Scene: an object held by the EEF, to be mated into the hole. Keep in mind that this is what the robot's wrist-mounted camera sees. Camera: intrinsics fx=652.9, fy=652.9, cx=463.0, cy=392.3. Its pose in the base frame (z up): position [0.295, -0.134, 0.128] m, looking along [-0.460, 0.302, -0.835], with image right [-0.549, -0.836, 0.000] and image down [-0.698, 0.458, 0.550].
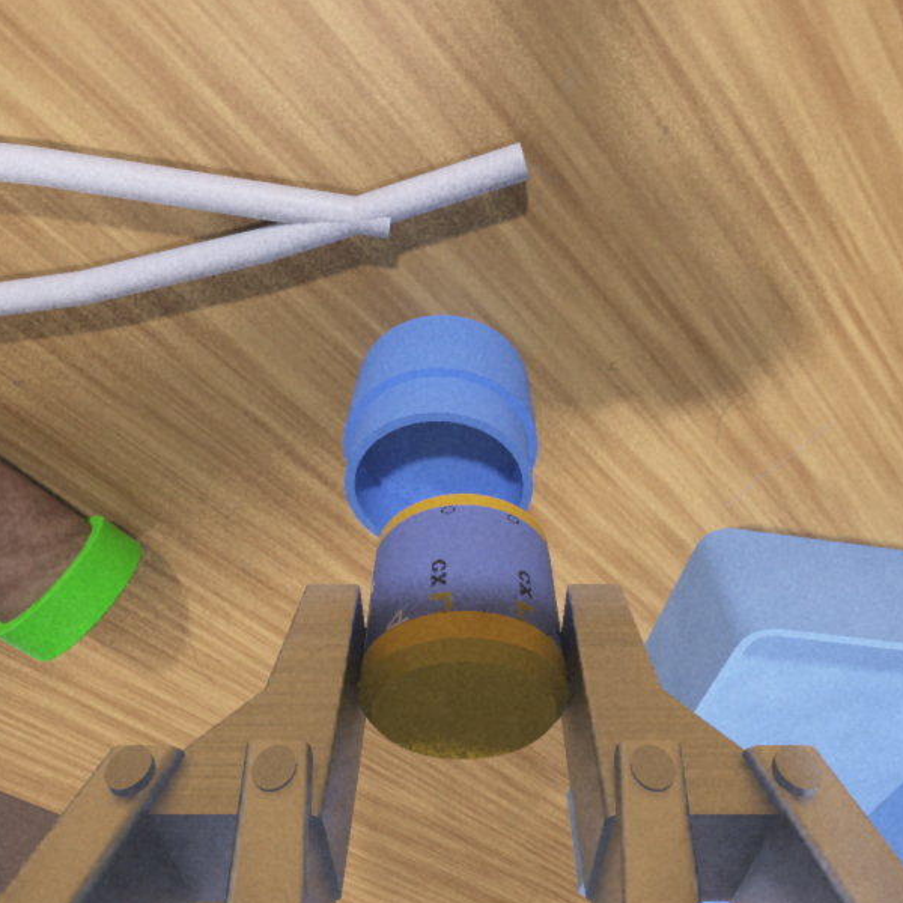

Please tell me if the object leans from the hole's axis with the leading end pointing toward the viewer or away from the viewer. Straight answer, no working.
toward
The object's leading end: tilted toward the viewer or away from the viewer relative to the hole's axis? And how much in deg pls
2° toward
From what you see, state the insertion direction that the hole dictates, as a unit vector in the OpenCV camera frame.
[0.00, -0.55, 0.84]
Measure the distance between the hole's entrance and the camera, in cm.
12.6 cm
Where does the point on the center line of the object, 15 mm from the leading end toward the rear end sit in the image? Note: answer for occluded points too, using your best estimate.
(463, 621)
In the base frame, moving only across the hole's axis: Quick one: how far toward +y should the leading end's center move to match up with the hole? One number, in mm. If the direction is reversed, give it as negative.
+3.7
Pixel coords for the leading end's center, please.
(462, 546)
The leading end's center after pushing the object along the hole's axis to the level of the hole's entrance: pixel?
(462, 490)
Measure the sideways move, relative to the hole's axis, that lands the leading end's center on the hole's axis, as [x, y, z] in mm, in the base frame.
[2.6, 3.7, 0.0]
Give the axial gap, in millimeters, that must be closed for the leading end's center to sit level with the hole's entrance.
14.4 mm
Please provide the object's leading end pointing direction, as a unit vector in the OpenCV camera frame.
[-0.01, -0.58, 0.81]
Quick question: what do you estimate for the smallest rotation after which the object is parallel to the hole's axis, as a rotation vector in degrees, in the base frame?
[1, 2, 0]
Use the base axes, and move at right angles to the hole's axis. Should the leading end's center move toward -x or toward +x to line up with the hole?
+x
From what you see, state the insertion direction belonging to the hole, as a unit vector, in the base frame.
[0.00, 0.00, -1.00]
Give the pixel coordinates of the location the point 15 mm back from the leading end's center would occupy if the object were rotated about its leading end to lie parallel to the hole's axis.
(462, 619)
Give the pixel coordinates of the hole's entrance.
(438, 489)
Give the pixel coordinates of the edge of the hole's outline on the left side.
(354, 487)
